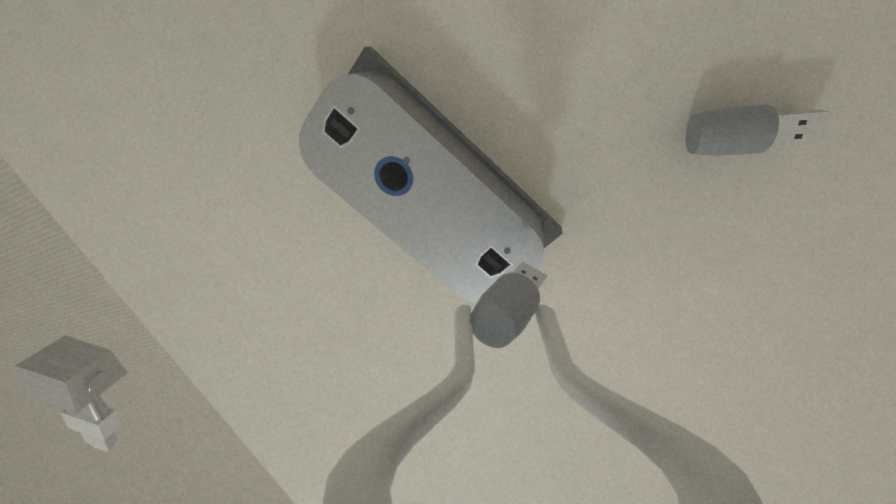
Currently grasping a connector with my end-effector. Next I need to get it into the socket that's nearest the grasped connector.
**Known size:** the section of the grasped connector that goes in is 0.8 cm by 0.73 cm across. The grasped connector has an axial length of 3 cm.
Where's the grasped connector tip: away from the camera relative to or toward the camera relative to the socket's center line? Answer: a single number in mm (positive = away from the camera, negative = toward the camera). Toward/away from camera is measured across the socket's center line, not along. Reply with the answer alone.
-3.0

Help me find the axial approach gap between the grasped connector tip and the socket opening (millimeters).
11.7 mm

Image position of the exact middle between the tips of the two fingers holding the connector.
[503, 309]

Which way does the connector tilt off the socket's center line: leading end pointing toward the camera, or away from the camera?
away

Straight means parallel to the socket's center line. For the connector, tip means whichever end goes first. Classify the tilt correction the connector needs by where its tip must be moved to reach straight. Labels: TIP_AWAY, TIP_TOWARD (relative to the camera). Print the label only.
TIP_TOWARD

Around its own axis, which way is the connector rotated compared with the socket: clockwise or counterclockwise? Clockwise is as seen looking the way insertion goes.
counterclockwise

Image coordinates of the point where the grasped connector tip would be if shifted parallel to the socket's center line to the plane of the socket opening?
[530, 258]

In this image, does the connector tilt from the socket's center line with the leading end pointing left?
no

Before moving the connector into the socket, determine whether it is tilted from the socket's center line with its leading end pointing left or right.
right

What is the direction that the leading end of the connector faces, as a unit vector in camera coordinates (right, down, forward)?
[0.47, -0.31, 0.83]

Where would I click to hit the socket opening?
[492, 263]

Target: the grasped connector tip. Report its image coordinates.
[529, 278]

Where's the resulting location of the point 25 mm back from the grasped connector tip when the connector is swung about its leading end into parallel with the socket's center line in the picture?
[529, 335]
